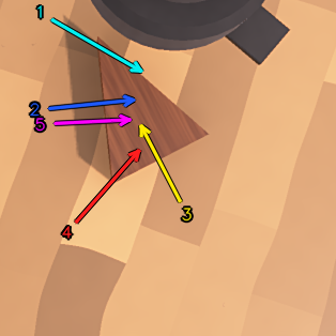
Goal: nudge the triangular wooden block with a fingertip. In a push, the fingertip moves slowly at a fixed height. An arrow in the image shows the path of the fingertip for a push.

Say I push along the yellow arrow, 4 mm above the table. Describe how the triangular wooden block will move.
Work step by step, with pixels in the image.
The push goes from (180, 201) to (141, 126).
In the image, it goes mostly up.
The center of mass is at (138, 118).
The push's line passes through the center of mass.
Pushing up, through the center of mass, slides it with almost no turn.
Answer: It slides along with almost no turn.
